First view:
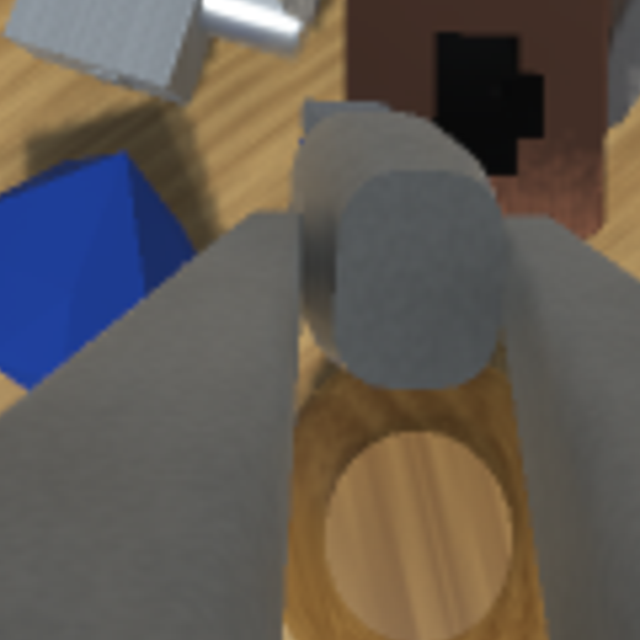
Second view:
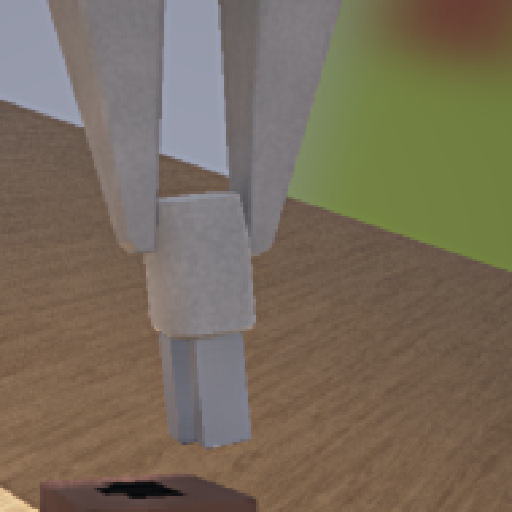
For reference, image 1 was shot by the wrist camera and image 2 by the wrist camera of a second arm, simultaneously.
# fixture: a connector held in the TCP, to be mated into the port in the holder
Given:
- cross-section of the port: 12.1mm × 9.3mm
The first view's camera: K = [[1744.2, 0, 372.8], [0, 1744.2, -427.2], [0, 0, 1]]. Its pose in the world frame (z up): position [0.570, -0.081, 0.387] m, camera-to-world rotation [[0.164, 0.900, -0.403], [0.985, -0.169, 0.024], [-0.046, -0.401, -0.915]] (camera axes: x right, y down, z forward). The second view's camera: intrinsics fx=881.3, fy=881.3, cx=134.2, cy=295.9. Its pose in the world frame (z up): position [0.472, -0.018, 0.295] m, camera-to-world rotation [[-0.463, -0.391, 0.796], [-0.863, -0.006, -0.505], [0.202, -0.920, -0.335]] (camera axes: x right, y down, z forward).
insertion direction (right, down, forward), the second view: [0.00, 1.00, -0.05]
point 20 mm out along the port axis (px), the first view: [494, 196]
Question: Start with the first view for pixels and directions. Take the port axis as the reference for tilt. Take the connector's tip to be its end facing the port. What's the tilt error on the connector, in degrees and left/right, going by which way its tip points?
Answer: 10° left
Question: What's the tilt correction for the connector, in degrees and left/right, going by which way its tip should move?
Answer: 10° right
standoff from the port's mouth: 6.4 mm
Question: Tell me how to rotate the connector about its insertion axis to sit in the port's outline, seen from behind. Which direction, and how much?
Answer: Counterclockwise, 4 degrees
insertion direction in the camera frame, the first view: [-0.01, -0.03, 1.00]
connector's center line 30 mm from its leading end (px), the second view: [192, 216]
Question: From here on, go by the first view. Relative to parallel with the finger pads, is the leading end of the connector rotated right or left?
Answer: left
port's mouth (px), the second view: [142, 489]
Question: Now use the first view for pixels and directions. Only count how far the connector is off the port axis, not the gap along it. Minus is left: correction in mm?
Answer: 11.9 mm
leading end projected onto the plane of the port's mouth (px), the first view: [338, 146]
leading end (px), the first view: [337, 174]
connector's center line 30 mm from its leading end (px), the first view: [412, 269]
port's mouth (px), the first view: [475, 104]
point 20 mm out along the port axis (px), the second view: [142, 333]
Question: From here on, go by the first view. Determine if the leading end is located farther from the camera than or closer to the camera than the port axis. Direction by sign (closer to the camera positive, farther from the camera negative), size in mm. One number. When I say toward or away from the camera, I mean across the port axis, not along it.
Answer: -2.5
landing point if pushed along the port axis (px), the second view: [212, 480]
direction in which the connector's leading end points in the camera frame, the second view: [0.10, 0.98, 0.16]
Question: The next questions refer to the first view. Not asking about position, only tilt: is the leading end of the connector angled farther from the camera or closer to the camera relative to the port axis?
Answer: farther
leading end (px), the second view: [212, 433]
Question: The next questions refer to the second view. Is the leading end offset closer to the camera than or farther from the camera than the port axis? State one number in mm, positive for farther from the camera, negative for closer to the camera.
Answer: +7.8
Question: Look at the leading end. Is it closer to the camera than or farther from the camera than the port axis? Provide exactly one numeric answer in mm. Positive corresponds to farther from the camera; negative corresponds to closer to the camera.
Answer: +7.8
